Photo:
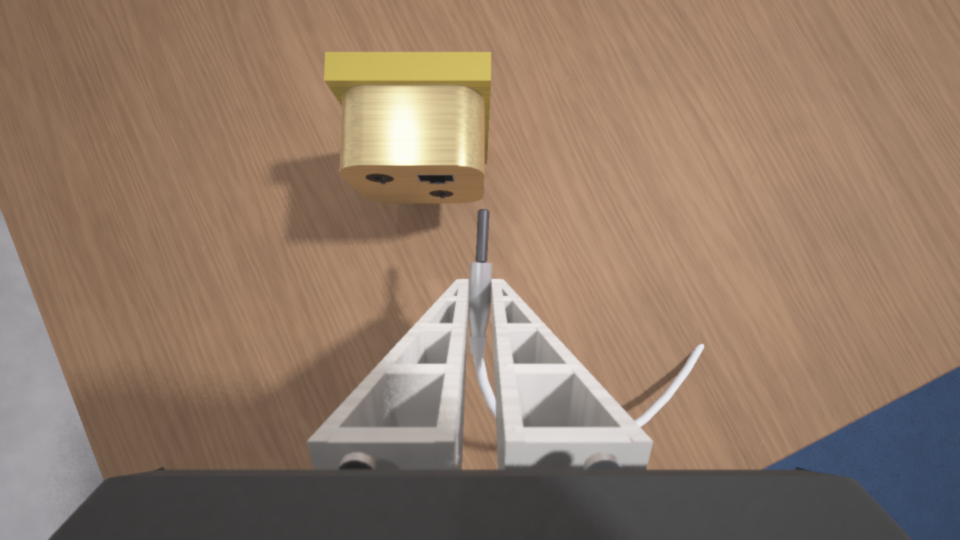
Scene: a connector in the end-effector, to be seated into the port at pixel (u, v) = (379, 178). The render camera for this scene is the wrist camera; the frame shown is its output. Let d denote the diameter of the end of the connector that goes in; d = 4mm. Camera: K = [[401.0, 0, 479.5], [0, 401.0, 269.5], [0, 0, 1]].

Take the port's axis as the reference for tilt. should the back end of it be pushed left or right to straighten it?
right

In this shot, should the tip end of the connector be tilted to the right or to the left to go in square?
It should be tilted to the left.

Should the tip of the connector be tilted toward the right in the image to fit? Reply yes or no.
no

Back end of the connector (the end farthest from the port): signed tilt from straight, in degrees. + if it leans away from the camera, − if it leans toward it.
8°

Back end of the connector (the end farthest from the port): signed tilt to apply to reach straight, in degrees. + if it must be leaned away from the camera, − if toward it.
-8°

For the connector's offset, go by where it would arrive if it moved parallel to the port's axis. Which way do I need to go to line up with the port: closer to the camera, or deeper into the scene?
Deeper into the scene.

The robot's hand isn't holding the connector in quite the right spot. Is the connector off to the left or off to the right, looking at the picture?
It's off to the right.
